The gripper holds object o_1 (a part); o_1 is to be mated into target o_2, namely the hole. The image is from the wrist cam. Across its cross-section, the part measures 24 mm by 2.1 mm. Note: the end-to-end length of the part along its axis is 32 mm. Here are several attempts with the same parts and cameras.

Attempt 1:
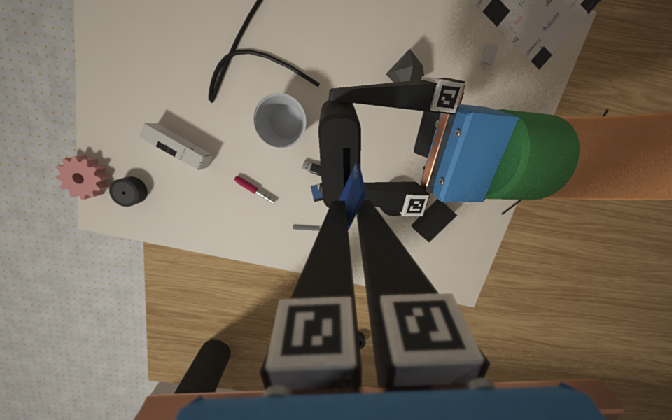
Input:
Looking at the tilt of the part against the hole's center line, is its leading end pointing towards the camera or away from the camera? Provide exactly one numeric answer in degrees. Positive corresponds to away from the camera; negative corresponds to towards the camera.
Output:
0

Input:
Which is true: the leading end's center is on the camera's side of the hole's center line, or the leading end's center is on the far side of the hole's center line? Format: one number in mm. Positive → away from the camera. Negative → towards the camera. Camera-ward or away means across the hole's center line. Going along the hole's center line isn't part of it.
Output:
2.2

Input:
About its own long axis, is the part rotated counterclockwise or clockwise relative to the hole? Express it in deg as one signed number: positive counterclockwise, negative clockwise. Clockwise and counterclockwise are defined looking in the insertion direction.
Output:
-23

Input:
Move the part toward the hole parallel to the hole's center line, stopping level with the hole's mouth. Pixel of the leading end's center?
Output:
(347, 175)

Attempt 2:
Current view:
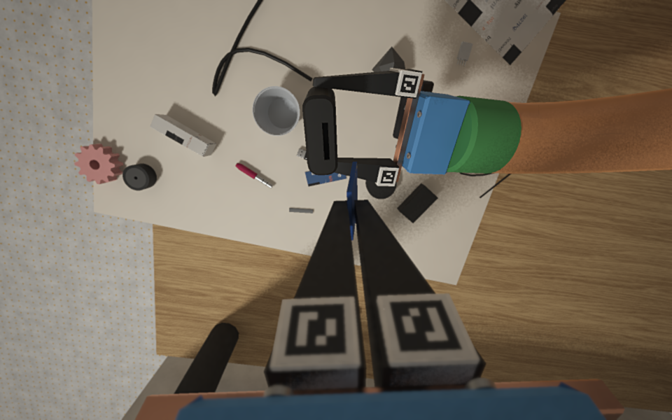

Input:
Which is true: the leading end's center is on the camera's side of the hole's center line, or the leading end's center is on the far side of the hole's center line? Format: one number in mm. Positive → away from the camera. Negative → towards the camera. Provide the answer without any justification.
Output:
4.1

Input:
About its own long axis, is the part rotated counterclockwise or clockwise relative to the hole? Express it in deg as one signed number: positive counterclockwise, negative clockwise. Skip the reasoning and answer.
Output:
1

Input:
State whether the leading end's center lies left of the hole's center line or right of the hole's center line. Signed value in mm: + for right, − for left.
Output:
15.6

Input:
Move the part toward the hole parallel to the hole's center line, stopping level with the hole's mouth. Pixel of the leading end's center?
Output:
(349, 146)
